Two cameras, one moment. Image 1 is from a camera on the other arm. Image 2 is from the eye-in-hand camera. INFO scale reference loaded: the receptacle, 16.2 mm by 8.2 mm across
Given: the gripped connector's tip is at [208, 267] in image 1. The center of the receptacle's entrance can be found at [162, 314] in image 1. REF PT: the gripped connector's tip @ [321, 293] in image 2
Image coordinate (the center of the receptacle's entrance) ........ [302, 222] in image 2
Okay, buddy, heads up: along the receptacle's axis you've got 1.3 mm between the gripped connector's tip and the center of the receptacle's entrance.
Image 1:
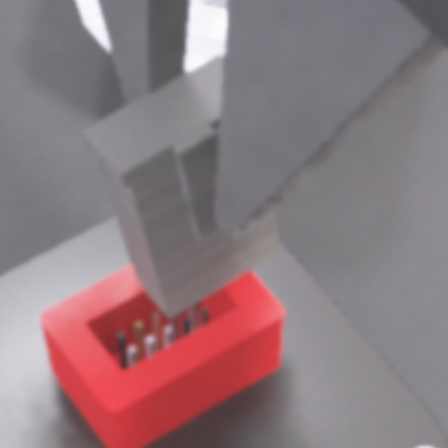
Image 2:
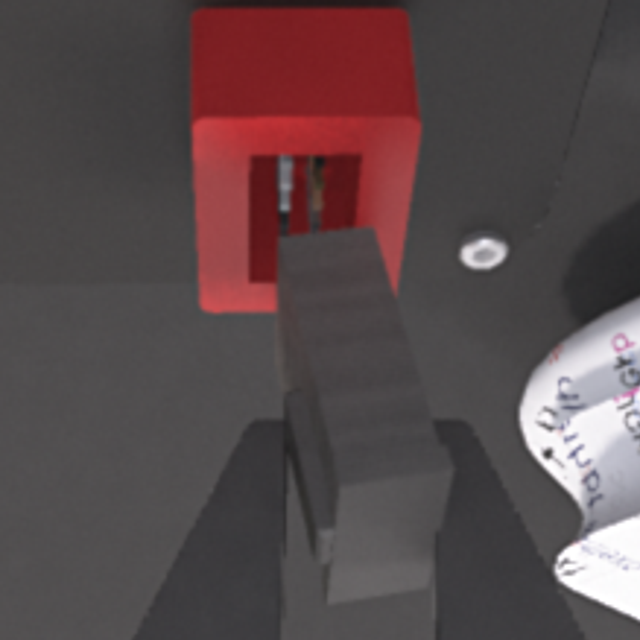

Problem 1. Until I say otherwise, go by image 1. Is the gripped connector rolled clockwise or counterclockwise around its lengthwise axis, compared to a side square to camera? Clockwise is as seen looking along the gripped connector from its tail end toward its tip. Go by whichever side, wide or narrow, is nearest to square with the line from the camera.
Counterclockwise
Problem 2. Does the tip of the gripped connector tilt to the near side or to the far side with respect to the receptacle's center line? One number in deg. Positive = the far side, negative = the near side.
-5
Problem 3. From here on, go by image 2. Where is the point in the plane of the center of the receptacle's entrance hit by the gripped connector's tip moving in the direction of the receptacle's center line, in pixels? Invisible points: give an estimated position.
[320, 280]
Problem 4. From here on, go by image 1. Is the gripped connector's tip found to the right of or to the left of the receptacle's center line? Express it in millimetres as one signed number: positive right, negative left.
5.7
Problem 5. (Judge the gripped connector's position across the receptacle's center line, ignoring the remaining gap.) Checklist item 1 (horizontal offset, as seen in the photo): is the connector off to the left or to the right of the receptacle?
Right
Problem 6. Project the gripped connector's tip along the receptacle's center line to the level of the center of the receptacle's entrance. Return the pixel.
[208, 274]
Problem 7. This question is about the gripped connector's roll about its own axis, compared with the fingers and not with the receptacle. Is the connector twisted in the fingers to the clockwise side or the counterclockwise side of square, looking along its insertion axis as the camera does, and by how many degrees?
the clockwise side, 4 degrees
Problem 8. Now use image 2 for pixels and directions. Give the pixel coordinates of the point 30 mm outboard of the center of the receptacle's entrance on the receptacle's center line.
[323, 582]
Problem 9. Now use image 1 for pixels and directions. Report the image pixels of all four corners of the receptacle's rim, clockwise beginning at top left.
[83, 322], [200, 259], [239, 306], [121, 372]
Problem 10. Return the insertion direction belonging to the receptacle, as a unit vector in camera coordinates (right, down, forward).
[-0.02, 0.44, 0.90]
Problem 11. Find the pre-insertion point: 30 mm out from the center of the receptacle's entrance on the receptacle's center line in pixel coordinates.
[148, 129]
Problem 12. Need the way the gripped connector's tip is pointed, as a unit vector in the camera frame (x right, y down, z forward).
[0.13, 0.50, 0.86]
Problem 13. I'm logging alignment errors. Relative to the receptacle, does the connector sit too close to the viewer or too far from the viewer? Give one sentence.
It sits too far from the viewer.
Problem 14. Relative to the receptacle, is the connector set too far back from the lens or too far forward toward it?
Too far back from the lens, 5.5 mm.
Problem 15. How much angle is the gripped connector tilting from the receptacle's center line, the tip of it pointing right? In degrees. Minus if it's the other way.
9
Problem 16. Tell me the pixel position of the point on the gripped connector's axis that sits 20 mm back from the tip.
[177, 138]
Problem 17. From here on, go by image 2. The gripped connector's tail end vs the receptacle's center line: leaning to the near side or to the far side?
Near side
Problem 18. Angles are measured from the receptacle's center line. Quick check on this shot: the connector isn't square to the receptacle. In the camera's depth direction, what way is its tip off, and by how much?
Away from the camera, 4°
